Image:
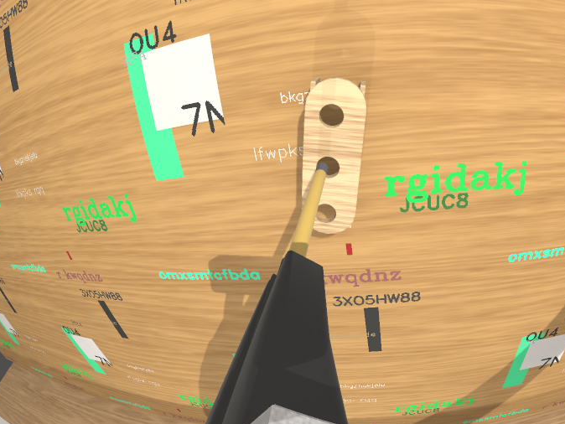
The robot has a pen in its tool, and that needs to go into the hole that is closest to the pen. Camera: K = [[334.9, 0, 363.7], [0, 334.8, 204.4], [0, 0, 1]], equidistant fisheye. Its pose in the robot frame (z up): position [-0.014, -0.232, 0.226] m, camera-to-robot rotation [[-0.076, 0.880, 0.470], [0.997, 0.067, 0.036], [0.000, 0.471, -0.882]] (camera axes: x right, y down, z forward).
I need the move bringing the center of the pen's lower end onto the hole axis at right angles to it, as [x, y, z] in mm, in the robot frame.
[0.2, 3.3, 0.0]
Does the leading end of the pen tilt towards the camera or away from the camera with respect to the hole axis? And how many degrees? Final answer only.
0°
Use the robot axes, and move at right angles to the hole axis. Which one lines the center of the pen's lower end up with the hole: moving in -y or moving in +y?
+y
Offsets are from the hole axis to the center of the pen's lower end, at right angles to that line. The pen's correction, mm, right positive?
3.3 mm
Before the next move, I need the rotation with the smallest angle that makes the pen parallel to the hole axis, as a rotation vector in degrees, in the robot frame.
[0, 0, 0]
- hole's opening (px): (327, 167)
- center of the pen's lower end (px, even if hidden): (322, 167)
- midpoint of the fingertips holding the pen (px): (294, 275)
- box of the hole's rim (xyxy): [316, 156, 339, 178]
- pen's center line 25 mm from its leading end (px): (317, 183)
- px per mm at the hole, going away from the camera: 1.4
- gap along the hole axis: 0.2 mm
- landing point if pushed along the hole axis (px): (322, 167)
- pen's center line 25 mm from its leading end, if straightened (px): (317, 183)
